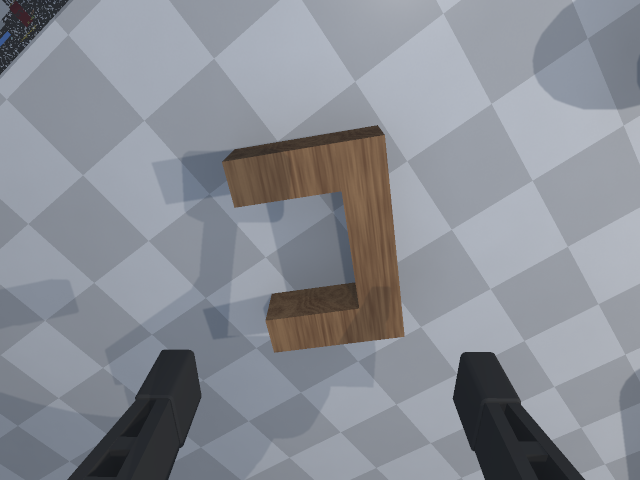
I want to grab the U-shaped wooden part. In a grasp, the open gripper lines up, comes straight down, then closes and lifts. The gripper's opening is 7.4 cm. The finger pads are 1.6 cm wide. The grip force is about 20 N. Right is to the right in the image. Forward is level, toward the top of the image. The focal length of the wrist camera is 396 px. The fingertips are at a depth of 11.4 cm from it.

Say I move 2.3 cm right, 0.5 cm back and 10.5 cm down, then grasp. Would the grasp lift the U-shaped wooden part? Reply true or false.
true

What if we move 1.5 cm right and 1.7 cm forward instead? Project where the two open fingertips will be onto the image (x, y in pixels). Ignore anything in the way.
(246, 327) and (521, 329)

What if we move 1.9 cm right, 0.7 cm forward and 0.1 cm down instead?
(264, 352) and (527, 354)

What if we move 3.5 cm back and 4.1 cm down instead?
(237, 367) and (415, 369)

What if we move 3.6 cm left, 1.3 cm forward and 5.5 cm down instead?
(145, 249) and (328, 250)

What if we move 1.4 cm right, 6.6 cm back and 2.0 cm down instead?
(268, 464) and (452, 466)

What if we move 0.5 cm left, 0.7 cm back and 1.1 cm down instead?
(197, 364) and (427, 366)

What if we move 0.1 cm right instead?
(202, 374) and (459, 376)

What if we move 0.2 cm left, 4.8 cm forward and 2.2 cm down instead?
(193, 189) and (451, 190)
